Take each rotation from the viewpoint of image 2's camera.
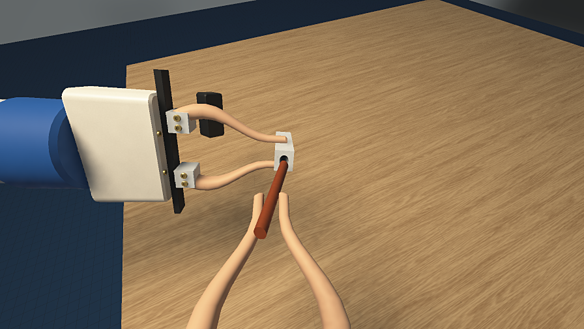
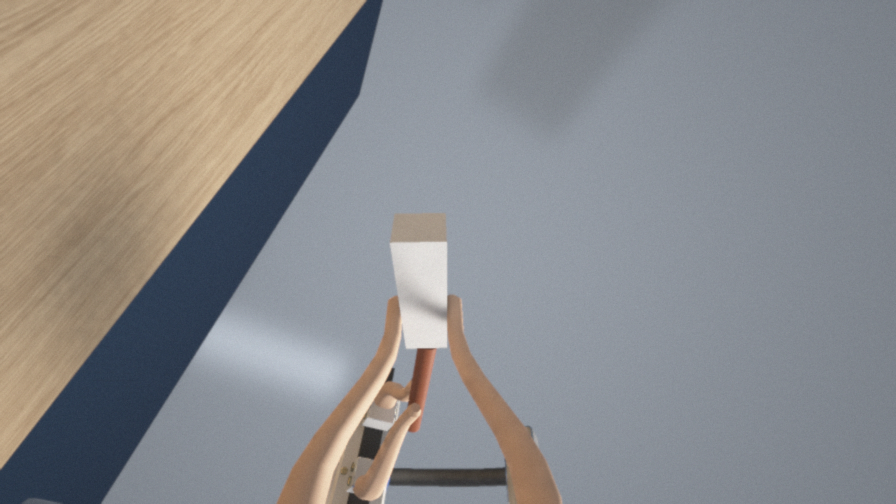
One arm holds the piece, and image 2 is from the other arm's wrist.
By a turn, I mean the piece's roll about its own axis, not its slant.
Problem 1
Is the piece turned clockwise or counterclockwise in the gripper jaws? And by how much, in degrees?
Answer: 3.4° clockwise
